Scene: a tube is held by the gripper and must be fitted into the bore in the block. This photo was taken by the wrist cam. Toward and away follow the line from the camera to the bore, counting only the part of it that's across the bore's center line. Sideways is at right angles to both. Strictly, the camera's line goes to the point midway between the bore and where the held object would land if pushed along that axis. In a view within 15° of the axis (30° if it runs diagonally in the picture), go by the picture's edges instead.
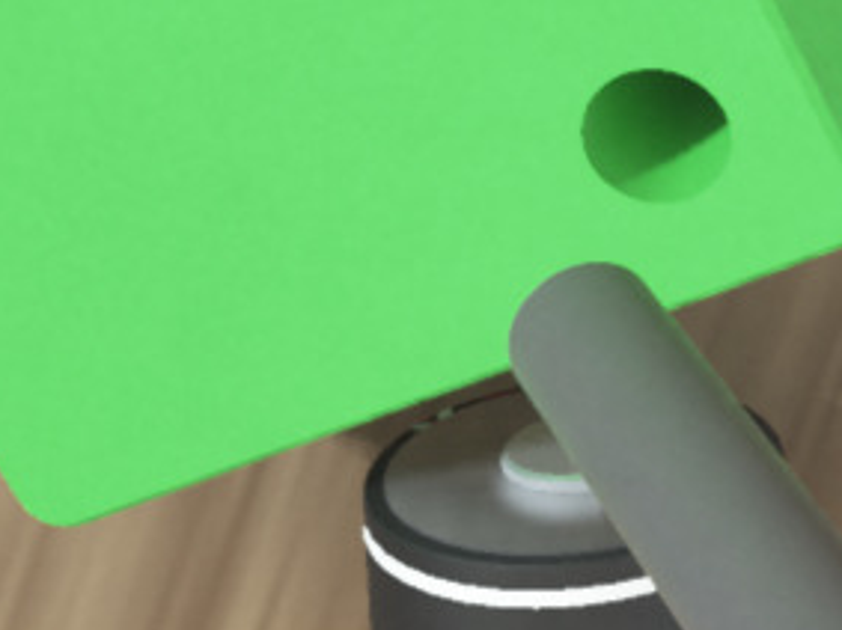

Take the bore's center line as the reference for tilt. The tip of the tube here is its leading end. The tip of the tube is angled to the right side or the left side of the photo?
It is angled to the left side.
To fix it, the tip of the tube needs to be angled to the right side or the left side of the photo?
It needs to be angled to the right side.
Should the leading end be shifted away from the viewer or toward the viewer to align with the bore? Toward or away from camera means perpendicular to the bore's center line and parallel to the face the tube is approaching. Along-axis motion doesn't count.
Toward
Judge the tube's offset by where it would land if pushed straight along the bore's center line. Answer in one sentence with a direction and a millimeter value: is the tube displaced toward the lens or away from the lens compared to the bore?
It is displaced 1.1 mm away from the lens.
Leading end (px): (583, 330)
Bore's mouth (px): (656, 136)
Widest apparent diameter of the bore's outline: 153 px
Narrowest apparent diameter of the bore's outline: 133 px
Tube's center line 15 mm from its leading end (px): (689, 479)
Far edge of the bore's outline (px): (629, 197)
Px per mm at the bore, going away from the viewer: 16.0
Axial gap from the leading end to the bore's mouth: 19.0 mm
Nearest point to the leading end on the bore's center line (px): (578, 307)
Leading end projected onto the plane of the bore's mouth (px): (660, 158)
